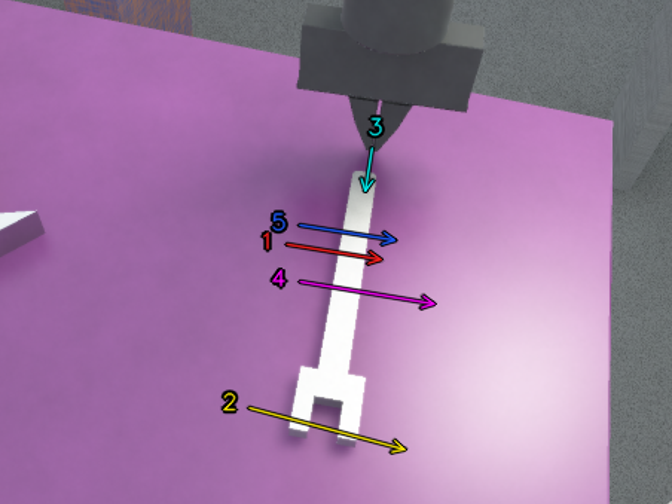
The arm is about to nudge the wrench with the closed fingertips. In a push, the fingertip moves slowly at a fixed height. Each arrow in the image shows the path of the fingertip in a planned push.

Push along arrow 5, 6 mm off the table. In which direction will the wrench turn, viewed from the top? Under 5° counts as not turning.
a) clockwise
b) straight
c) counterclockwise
a

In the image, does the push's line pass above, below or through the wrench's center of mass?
Above it

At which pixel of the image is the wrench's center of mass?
[344, 302]

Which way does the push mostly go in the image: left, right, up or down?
right

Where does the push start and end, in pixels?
From [299, 225] to [394, 240]
